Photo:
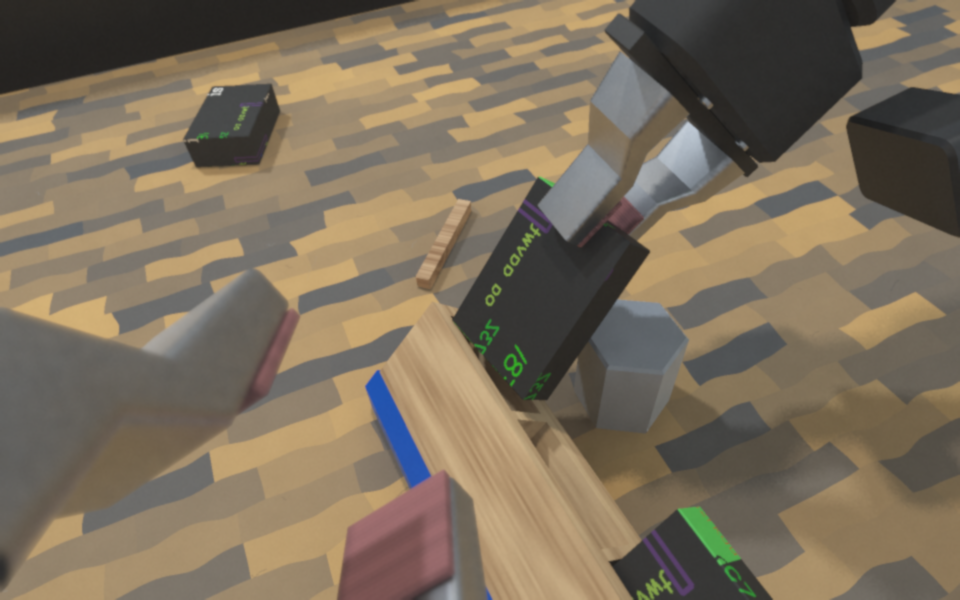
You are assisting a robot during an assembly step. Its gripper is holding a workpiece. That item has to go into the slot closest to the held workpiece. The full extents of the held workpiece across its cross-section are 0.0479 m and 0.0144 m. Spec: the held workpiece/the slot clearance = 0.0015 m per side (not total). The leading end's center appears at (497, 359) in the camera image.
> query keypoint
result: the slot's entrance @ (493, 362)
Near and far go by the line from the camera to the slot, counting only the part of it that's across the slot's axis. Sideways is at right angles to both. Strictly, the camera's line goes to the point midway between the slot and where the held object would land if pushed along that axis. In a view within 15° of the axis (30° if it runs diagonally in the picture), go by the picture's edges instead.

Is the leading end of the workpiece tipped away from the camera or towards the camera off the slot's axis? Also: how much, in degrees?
towards, 2°
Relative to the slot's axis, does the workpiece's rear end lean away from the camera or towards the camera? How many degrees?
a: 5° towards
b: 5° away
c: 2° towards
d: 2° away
d
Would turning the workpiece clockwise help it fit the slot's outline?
Yes.
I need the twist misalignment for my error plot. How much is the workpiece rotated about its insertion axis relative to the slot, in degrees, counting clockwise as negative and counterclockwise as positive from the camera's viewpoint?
3°
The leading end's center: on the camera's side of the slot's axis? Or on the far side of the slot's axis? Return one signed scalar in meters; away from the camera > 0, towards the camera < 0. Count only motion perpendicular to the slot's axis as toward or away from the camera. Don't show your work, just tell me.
-0.0023
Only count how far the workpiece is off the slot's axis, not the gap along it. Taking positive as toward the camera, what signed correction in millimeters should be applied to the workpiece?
-2.3 mm
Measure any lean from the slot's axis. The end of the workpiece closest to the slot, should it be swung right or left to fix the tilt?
It should be swung left.
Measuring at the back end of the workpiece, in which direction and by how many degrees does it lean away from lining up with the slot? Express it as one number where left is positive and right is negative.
+7°
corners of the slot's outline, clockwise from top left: (450, 315), (479, 322), (541, 413), (511, 410)
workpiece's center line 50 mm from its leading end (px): (567, 250)
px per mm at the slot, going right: 2.6
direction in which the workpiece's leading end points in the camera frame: [-0.50, 0.81, 0.31]
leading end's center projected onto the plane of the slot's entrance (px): (492, 364)
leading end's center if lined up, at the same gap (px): (498, 357)
